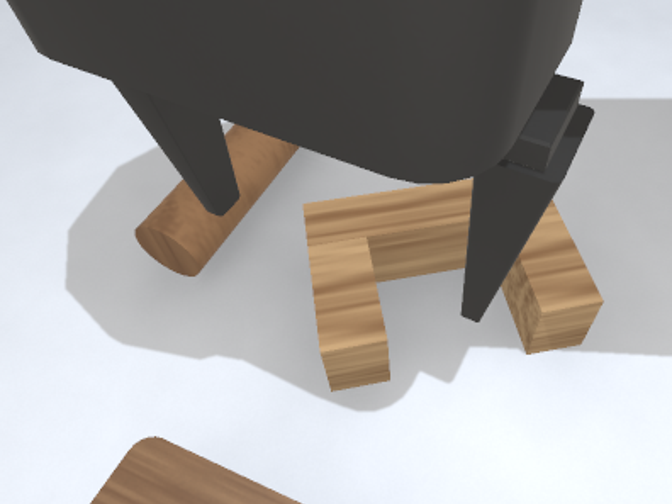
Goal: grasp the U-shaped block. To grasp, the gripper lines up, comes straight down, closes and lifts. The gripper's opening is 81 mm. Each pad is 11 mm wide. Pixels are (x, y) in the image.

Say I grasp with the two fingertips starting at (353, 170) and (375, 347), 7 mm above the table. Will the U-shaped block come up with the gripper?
No.
